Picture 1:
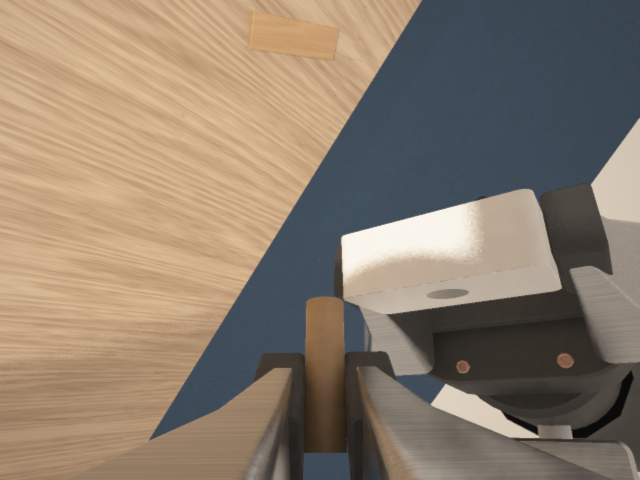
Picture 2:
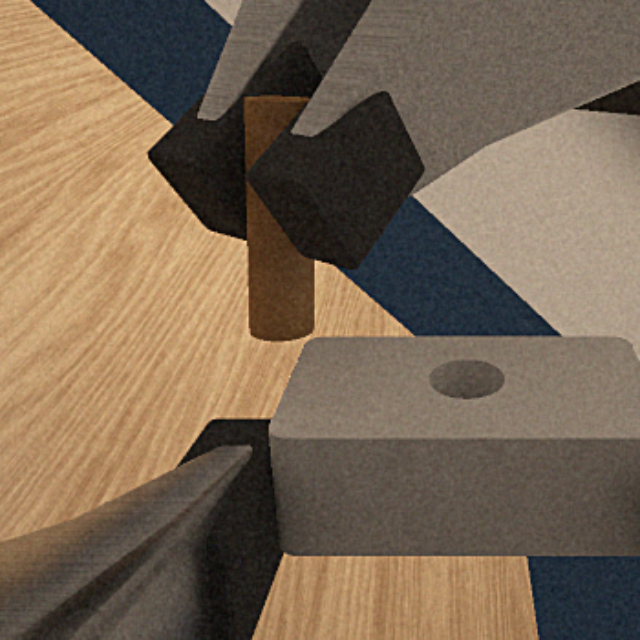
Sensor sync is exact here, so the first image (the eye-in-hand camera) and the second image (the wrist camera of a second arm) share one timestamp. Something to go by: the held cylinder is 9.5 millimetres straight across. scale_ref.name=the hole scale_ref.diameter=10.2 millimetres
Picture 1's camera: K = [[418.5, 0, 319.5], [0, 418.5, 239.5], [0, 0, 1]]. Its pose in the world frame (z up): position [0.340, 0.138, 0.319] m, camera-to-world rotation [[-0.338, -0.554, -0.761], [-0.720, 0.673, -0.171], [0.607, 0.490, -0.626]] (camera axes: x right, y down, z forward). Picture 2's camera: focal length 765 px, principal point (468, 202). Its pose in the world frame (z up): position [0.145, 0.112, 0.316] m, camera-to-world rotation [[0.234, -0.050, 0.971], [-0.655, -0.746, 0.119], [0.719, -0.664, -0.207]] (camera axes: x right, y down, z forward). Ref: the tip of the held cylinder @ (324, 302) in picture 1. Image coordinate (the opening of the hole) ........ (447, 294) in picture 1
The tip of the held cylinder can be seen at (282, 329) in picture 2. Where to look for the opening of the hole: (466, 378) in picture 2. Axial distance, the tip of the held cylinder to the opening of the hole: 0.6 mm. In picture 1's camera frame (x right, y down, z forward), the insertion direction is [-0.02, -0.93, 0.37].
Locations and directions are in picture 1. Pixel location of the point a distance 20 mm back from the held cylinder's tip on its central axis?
(325, 384)
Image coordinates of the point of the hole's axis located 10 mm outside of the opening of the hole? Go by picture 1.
(452, 335)
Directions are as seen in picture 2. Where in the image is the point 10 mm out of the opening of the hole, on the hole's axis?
(466, 310)
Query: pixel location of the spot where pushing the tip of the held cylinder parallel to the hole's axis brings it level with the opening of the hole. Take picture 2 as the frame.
(282, 333)
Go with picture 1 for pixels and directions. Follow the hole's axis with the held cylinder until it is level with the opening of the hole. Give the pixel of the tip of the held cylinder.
(324, 300)
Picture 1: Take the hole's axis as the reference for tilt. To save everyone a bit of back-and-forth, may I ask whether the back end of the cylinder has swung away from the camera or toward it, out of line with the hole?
Toward
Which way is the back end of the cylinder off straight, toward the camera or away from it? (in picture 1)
Toward the camera, by 6°.
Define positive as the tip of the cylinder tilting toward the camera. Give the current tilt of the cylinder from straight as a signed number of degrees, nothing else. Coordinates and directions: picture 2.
5
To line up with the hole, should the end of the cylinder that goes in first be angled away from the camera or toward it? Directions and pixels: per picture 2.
away
